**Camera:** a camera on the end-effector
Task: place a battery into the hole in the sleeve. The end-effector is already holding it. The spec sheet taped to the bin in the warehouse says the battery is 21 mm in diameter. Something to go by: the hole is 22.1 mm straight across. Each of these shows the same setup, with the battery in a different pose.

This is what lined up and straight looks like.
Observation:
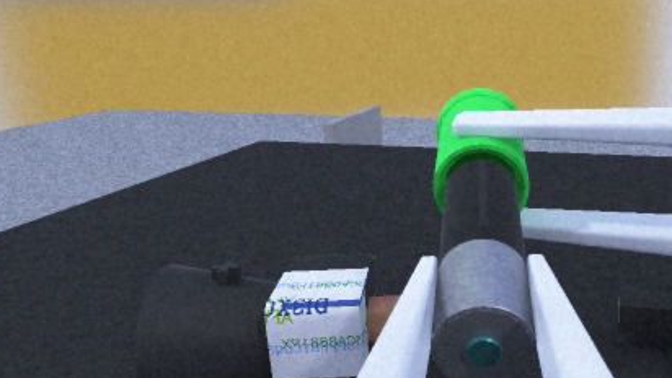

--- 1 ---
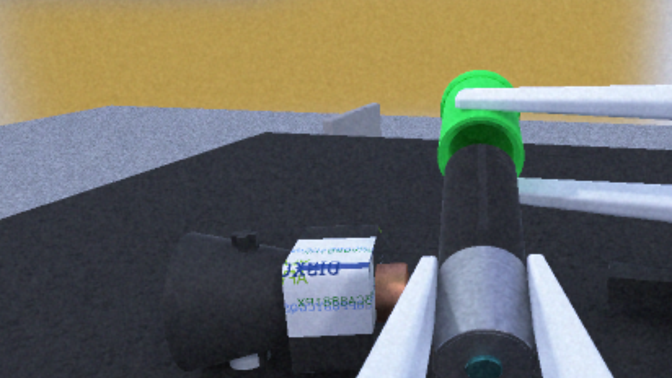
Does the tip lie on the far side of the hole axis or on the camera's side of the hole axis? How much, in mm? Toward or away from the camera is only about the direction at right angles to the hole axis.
Camera's side, 5.7 mm
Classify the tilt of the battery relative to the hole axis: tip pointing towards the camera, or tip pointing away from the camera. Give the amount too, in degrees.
Towards, 8 degrees
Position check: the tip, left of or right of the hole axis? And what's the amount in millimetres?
Left, 0.2 mm
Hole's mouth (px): (481, 157)
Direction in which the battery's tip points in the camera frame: [-0.04, -0.58, 0.81]

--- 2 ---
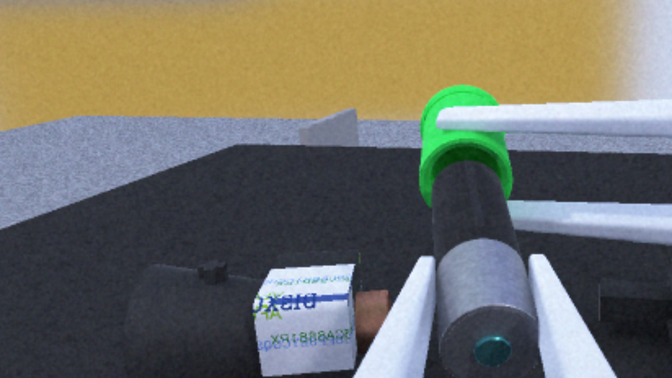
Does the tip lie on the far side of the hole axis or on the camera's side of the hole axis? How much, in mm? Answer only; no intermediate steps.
Camera's side, 0.3 mm
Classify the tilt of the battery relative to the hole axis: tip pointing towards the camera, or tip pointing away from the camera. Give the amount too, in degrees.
0 degrees
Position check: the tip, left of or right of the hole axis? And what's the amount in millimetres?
0.0 mm
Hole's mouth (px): (466, 181)
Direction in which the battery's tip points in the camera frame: [-0.12, -0.45, 0.88]

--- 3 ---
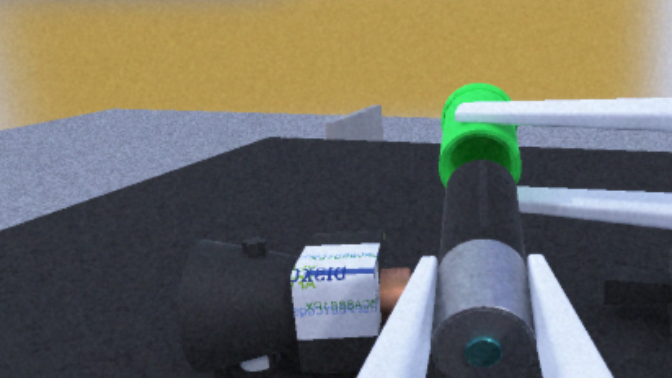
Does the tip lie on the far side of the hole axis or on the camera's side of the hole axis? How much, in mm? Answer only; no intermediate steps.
Camera's side, 7.4 mm
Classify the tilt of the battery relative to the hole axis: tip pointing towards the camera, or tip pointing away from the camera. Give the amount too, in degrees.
0 degrees
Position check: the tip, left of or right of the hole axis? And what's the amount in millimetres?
Right, 0.3 mm
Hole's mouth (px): (480, 168)
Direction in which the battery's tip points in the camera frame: [-0.04, -0.46, 0.89]

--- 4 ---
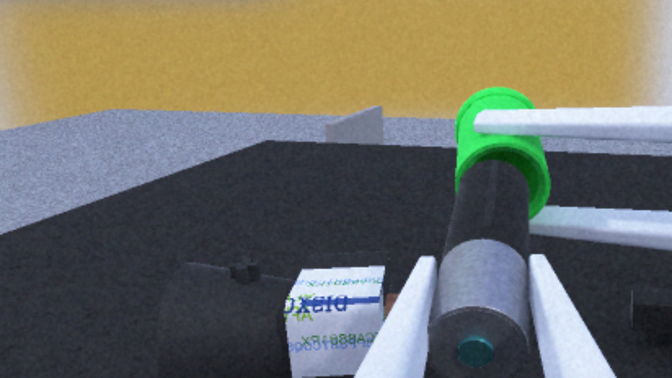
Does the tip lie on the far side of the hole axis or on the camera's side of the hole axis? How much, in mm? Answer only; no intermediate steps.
Camera's side, 0.2 mm
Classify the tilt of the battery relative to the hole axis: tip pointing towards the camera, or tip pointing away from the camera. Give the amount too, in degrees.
0 degrees
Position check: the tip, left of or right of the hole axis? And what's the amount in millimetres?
Left, 2.8 mm
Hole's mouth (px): (502, 186)
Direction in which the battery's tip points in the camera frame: [0.04, -0.46, 0.89]

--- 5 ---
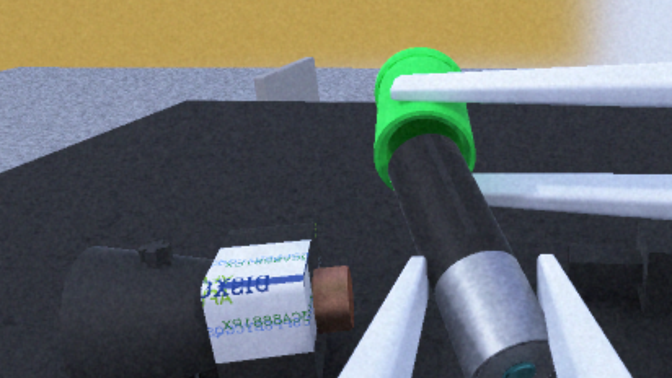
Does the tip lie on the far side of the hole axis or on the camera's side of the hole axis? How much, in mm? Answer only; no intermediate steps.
Far side, 0.3 mm
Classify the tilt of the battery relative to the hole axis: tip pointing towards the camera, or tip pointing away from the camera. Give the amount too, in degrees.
Towards, 12 degrees
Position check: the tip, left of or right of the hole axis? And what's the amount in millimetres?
Left, 0.4 mm
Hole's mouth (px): (425, 157)
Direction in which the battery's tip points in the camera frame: [-0.36, -0.65, 0.67]
